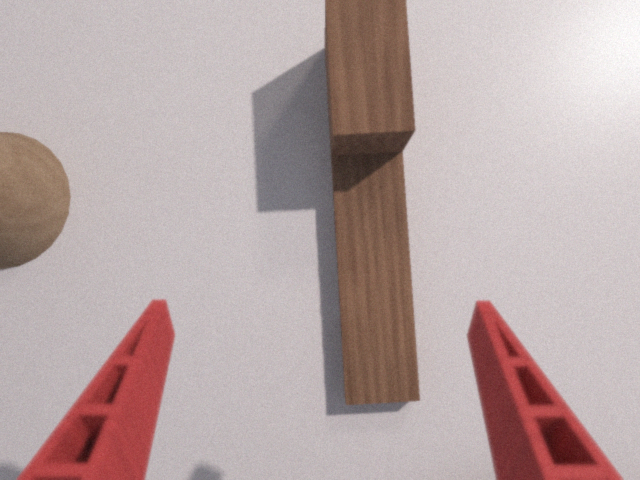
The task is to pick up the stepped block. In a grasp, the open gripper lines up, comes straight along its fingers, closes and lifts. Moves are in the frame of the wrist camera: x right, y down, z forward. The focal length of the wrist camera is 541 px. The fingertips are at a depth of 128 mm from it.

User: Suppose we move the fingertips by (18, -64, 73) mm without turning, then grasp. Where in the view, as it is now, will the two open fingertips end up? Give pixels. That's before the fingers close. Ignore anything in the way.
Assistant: (272, 115) and (464, 116)

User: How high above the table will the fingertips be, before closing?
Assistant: 37 mm

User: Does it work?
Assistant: Yes
